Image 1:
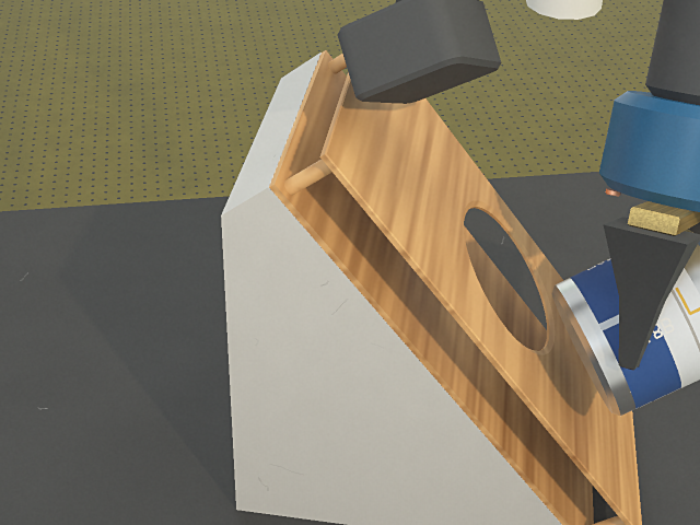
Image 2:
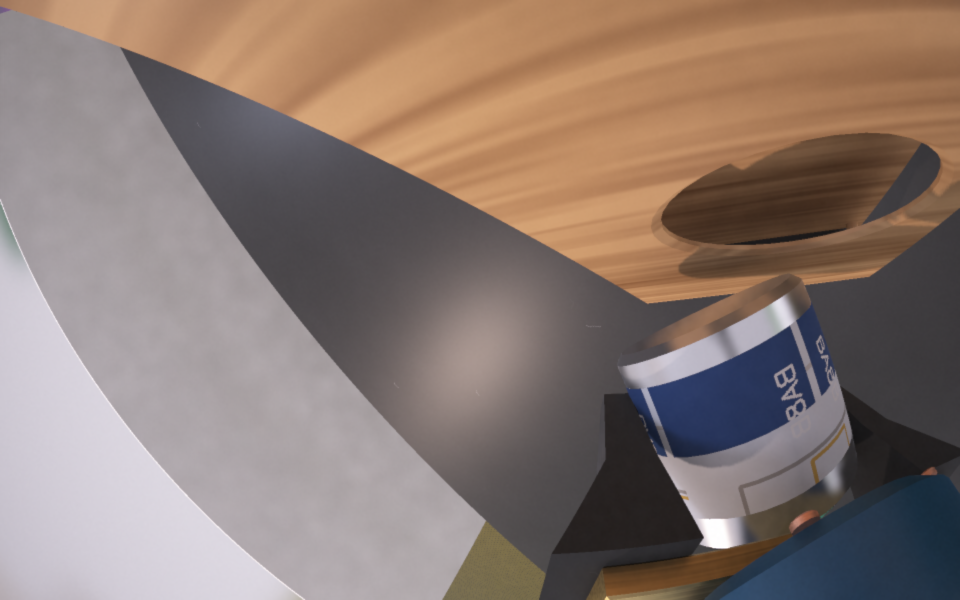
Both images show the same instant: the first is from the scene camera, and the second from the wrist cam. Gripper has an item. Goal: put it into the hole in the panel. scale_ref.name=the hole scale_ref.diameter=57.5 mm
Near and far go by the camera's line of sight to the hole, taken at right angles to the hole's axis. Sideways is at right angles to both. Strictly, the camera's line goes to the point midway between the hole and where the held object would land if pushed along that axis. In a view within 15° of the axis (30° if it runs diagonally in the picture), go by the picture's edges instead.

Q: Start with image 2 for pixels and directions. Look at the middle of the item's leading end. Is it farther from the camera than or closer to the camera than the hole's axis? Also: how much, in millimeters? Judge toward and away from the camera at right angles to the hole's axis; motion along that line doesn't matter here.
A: 24.6 mm farther

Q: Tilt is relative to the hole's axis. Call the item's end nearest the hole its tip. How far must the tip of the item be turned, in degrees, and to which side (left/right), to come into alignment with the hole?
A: 18 degrees, right

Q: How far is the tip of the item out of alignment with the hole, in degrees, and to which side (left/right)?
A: 18 degrees, left
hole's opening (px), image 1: [510, 276]
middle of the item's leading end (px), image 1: [581, 352]
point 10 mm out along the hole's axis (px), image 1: [534, 264]
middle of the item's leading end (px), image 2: [706, 314]
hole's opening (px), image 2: [806, 213]
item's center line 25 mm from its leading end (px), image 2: [741, 406]
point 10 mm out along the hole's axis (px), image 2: [816, 266]
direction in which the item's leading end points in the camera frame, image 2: [-0.39, -0.91, 0.16]
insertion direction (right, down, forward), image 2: [-0.02, -0.99, 0.17]
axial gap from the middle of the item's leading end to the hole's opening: 13.5 mm
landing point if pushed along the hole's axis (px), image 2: [700, 259]
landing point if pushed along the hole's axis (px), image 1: [548, 366]
